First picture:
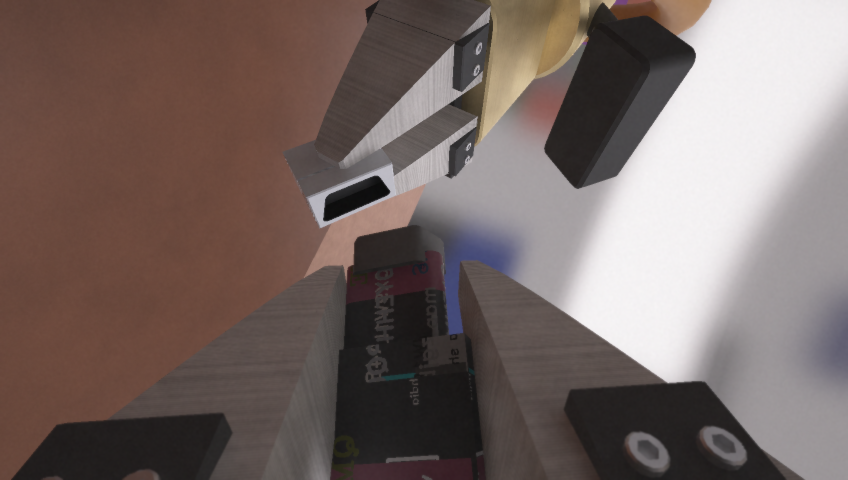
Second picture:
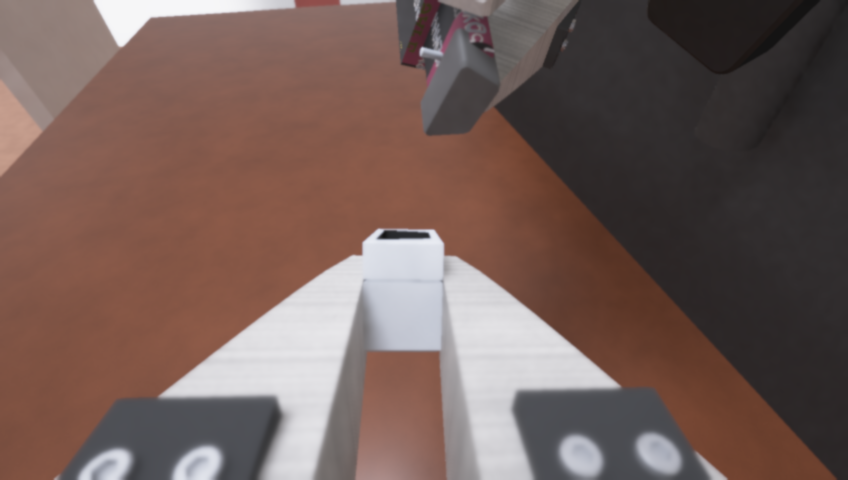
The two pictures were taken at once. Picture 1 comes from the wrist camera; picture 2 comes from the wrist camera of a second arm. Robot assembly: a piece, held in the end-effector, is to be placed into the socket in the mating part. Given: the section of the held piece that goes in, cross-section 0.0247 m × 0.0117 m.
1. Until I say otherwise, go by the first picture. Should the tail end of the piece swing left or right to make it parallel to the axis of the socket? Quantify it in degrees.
27 degrees right
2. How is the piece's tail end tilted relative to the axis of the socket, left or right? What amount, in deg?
27 degrees left
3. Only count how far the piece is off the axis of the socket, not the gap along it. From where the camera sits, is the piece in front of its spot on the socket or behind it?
in front
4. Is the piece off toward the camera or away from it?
toward
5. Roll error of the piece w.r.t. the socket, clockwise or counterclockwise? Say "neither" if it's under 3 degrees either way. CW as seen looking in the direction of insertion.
Counterclockwise
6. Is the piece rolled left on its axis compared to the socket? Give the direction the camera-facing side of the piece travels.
Yes
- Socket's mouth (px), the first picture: x=355, y=196
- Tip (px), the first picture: x=393, y=240
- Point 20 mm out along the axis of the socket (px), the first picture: x=381, y=239
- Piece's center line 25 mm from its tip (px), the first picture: x=395, y=333
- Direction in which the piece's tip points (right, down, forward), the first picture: [-0.07, -0.88, 0.46]
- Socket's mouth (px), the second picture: x=405, y=234
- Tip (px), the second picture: x=462, y=108
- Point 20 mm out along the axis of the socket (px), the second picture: x=406, y=151
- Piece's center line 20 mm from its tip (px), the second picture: x=453, y=44
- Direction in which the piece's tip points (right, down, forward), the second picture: [0.10, 0.94, -0.34]
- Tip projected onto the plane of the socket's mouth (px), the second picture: x=458, y=235
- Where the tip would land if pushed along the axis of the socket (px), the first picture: x=348, y=168
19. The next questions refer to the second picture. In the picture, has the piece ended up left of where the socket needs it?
No
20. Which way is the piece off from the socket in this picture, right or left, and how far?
Right, 13 mm
